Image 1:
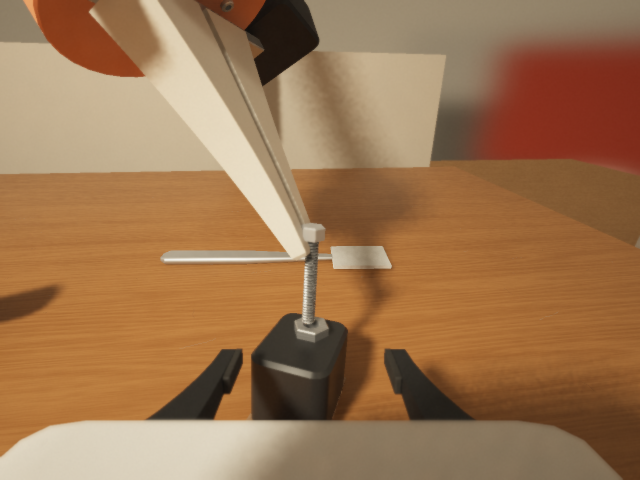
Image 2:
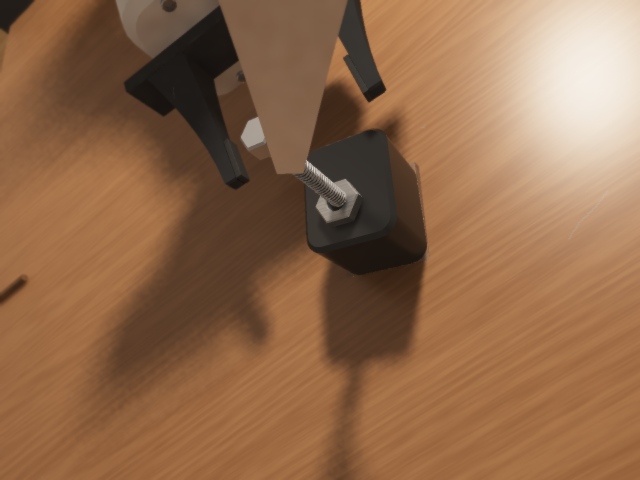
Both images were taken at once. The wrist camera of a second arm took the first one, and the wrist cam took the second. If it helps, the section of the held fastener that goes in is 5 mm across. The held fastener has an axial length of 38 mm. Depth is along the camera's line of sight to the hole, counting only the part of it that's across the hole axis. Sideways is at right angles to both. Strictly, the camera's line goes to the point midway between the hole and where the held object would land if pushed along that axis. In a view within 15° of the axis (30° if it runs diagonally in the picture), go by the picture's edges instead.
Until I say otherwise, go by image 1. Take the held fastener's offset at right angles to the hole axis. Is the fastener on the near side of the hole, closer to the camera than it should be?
No
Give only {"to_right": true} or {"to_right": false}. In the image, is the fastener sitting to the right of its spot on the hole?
{"to_right": false}
